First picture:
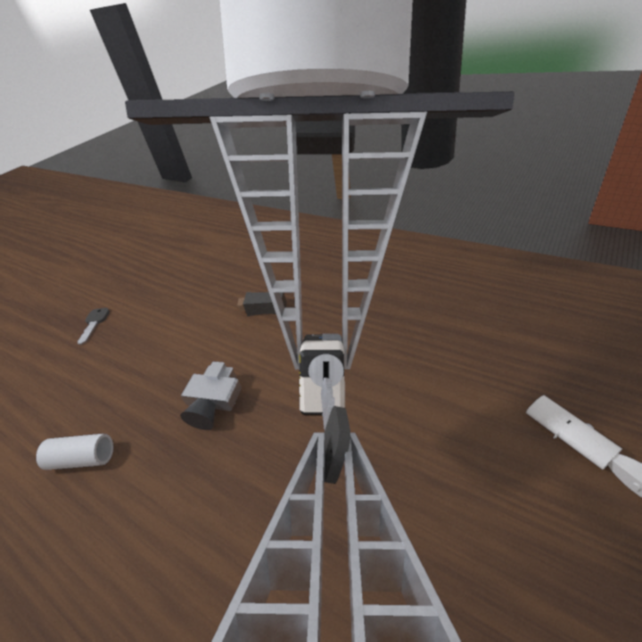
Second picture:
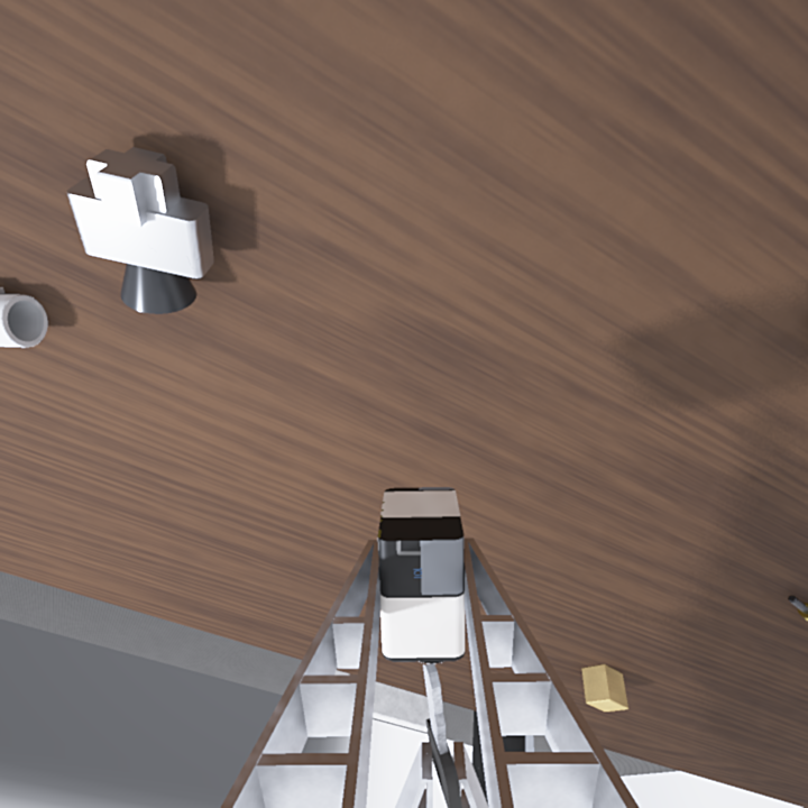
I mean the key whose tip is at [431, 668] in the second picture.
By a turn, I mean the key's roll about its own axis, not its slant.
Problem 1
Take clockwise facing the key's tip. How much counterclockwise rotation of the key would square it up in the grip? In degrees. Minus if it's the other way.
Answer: -16
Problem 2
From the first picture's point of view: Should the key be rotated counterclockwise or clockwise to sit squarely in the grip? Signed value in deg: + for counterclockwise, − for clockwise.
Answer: +16
